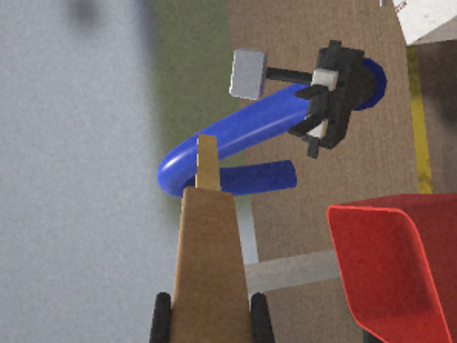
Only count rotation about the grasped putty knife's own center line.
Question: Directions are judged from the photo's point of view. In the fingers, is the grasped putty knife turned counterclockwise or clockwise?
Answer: Clockwise
